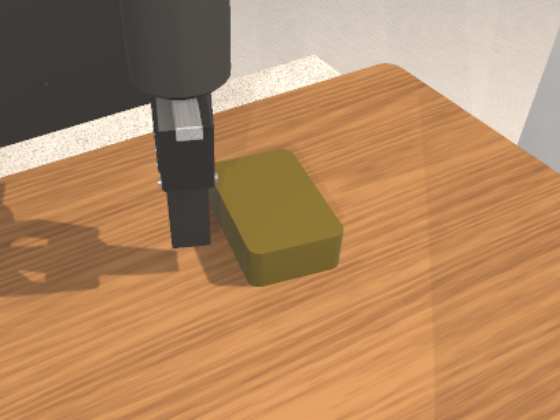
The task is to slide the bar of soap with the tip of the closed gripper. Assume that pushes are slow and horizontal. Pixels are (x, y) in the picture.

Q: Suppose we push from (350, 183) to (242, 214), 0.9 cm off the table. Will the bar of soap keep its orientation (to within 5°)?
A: No
